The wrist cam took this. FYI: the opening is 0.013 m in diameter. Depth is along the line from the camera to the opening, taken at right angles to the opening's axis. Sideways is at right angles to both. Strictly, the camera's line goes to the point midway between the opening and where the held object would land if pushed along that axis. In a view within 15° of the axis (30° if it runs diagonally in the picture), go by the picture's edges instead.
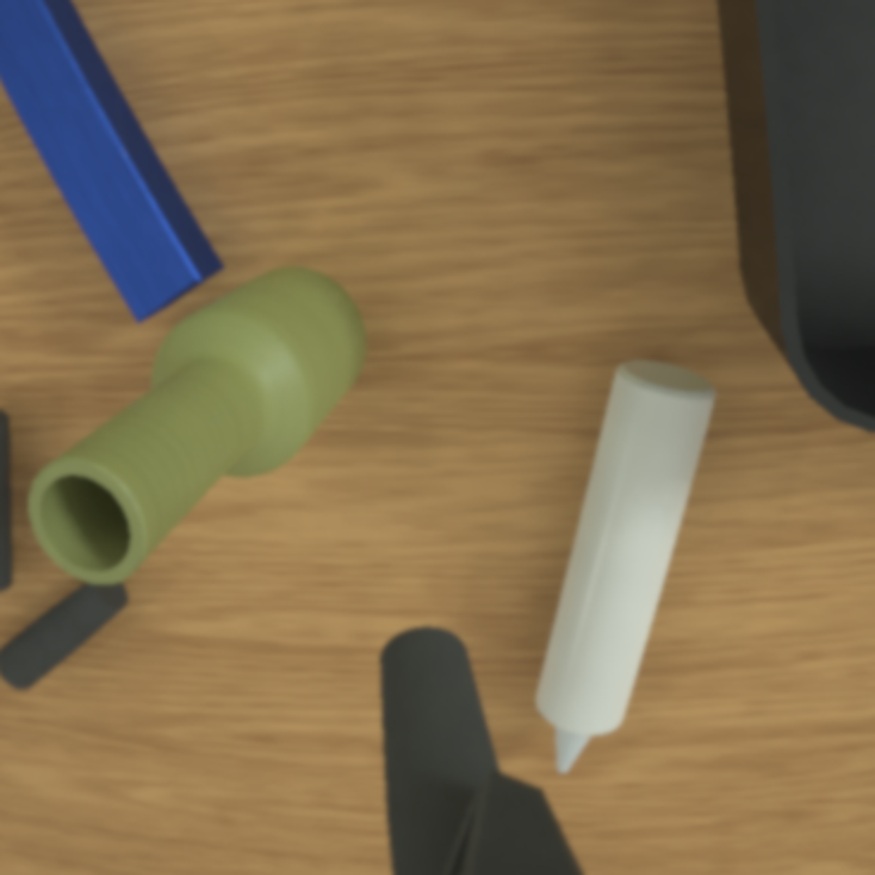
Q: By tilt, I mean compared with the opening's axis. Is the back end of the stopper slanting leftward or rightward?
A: It slants rightward.
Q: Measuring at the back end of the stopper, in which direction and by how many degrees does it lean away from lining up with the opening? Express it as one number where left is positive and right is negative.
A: -19°
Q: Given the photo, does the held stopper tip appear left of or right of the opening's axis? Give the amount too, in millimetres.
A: 41.9 mm right
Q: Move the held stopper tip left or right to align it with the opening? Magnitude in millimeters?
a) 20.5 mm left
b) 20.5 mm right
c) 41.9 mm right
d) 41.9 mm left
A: d
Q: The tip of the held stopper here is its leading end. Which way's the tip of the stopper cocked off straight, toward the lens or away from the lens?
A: Toward
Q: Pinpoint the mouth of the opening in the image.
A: (84, 524)
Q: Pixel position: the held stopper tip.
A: (423, 658)
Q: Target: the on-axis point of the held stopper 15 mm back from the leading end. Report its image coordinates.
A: (439, 758)
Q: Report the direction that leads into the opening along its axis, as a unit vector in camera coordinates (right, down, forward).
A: [0.00, -0.23, 0.97]
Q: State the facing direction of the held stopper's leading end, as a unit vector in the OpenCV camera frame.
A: [-0.24, -0.44, 0.87]
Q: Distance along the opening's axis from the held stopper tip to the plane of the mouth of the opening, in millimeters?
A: 3.7 mm
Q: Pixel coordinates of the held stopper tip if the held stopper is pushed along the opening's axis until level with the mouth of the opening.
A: (428, 641)
